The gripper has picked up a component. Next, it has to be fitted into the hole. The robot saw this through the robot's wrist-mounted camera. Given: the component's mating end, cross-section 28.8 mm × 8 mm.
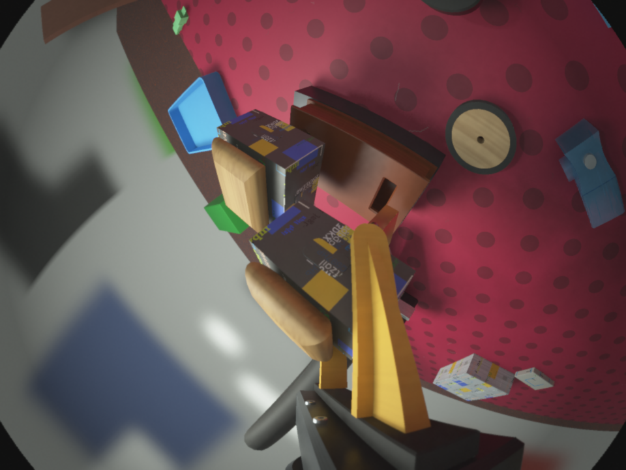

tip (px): (388, 225)
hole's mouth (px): (381, 198)
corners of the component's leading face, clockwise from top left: (386, 204), (399, 211), (390, 242), (380, 236)
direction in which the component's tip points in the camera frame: [0.69, -0.61, 0.39]
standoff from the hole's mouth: 17.3 mm
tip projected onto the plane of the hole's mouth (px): (400, 208)
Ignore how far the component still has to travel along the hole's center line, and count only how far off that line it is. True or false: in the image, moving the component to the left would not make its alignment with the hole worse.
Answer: True
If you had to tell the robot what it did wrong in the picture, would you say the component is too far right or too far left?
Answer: I'd say it's too far right.
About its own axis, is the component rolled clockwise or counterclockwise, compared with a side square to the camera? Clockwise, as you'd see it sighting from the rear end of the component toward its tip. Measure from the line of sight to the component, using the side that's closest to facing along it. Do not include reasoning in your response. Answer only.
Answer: counterclockwise
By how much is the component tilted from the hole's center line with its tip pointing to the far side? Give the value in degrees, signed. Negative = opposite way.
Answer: -4
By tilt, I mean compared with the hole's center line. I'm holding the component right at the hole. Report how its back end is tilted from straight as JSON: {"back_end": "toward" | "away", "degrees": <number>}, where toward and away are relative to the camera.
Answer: {"back_end": "away", "degrees": 4}
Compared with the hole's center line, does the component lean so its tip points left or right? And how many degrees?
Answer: right, 4°
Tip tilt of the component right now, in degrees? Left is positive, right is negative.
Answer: -4°
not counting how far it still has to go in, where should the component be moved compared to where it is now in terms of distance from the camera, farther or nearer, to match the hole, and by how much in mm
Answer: farther, 3.3 mm
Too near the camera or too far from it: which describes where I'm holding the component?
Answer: Too near the camera.
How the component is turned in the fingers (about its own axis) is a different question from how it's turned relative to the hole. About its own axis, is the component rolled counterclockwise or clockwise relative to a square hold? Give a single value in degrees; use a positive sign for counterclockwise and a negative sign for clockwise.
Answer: 13
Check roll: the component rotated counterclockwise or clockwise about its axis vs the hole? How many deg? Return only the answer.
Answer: counterclockwise, 13°
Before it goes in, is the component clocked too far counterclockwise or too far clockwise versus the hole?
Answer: counterclockwise
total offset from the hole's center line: 13.5 mm
